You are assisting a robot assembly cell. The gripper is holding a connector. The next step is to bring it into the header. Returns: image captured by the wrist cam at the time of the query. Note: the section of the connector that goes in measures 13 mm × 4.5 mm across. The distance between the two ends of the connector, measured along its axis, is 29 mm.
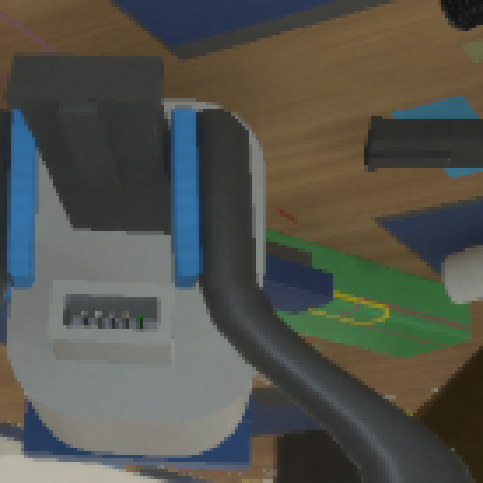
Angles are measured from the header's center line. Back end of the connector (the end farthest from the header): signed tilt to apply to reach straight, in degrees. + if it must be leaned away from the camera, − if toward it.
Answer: -6°

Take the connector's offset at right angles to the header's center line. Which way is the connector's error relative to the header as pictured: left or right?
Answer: Right

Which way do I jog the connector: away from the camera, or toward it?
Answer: toward

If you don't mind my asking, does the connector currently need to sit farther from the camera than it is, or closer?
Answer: closer

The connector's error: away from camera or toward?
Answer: Away from the camera.

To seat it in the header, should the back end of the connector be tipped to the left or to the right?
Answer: right

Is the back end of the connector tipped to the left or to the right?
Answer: left

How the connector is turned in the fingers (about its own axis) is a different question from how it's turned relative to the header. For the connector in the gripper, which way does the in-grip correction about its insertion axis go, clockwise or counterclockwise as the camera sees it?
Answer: counterclockwise

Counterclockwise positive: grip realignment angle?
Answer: +8°
